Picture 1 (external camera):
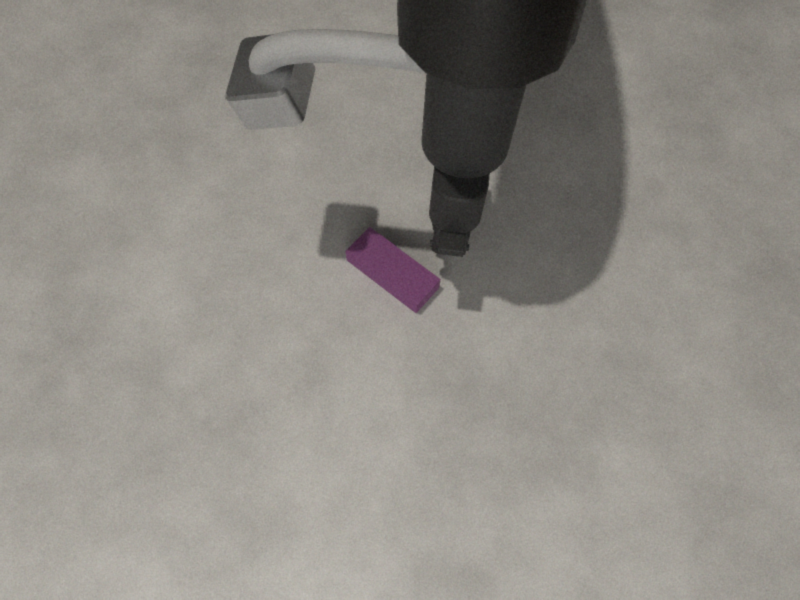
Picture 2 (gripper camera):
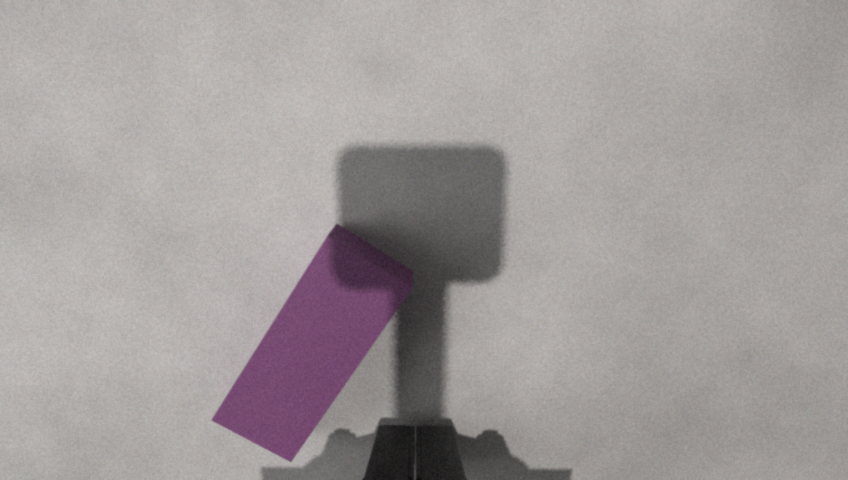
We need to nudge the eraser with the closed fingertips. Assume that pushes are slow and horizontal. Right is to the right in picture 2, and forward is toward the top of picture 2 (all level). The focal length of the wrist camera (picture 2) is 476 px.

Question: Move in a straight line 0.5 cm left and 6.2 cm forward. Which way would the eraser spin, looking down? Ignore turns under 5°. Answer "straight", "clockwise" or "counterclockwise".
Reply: counterclockwise

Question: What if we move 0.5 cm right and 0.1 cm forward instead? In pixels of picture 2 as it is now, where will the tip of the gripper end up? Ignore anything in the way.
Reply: (432, 447)
